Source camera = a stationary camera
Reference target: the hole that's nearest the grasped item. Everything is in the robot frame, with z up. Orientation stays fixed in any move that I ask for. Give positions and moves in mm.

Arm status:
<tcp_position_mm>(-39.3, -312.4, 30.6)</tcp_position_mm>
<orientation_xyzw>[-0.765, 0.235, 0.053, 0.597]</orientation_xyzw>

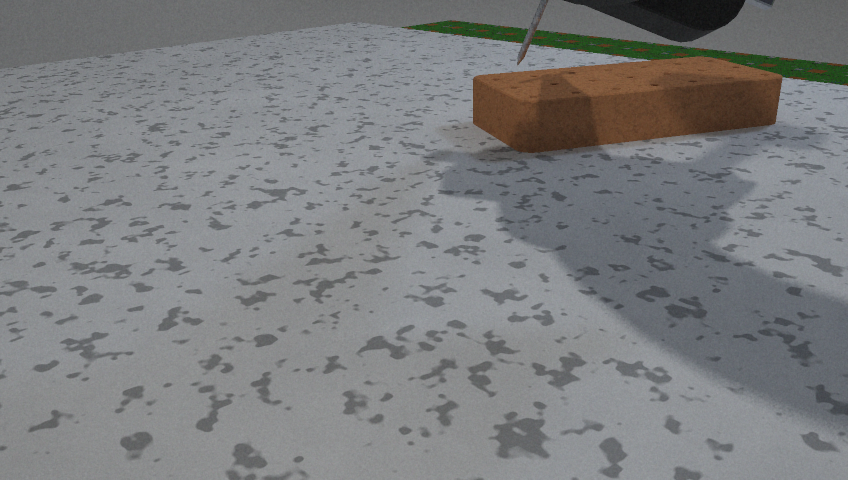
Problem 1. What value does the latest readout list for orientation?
[-0.765, 0.235, 0.053, 0.597]

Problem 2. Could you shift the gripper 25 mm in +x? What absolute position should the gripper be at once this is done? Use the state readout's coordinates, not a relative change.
(-14.3, -312.4, 30.6)
